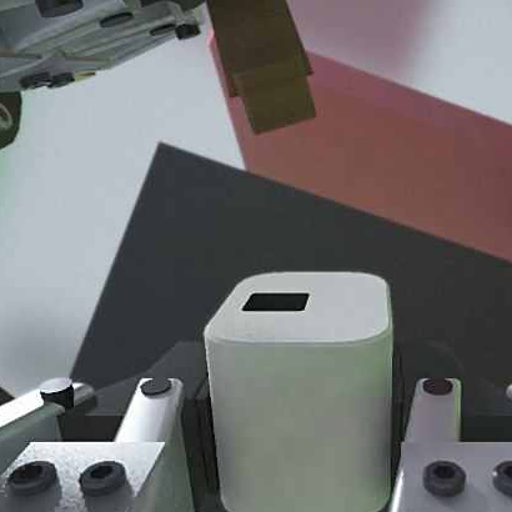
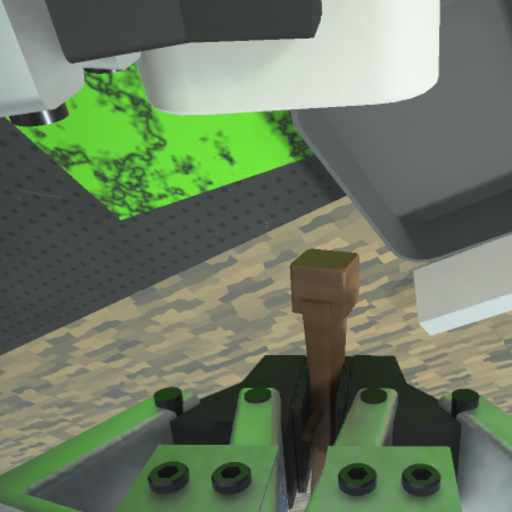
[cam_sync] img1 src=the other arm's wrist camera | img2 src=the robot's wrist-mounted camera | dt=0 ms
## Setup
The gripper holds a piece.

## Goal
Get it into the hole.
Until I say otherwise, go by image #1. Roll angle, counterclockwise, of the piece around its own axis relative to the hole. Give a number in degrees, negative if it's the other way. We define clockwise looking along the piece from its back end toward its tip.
13
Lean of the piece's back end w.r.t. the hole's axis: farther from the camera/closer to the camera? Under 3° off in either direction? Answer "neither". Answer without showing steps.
neither
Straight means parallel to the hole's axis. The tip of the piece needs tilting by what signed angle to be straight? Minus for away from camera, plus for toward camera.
+2°
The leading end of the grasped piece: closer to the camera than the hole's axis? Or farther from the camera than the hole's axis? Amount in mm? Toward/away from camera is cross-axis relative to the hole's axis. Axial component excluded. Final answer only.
1 mm farther
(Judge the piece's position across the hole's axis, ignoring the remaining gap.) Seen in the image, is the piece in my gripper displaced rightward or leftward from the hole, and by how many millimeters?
Rightward, 3 mm
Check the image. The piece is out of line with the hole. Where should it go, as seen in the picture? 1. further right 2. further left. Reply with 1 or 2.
2
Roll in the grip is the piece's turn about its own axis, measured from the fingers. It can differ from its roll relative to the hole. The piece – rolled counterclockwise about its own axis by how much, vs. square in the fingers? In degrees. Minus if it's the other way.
12
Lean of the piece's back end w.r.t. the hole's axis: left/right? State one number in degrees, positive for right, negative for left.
-15
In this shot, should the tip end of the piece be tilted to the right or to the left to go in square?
It should be tilted to the left.
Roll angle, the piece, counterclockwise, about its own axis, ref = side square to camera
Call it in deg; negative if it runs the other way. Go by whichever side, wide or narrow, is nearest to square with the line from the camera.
4
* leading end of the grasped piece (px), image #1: (283, 125)
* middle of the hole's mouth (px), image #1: (276, 301)
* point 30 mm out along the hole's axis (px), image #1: (266, 116)
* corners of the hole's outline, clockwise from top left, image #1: (252, 292), (310, 292), (304, 311), (240, 311)
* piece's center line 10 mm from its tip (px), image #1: (262, 57)
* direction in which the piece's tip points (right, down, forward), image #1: [0.26, 0.88, 0.40]
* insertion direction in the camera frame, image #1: [0.00, 0.94, 0.34]
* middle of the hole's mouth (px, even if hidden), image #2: (292, 88)
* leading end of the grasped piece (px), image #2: (325, 258)
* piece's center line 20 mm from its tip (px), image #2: (327, 359)
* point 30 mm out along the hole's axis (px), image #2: (320, 272)
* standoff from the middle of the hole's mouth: 29 mm
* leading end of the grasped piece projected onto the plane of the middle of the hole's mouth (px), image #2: (301, 82)
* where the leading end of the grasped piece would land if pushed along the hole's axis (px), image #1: (292, 300)
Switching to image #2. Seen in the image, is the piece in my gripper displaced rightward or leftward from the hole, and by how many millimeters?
Rightward, 1 mm
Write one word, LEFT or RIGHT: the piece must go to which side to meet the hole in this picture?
LEFT
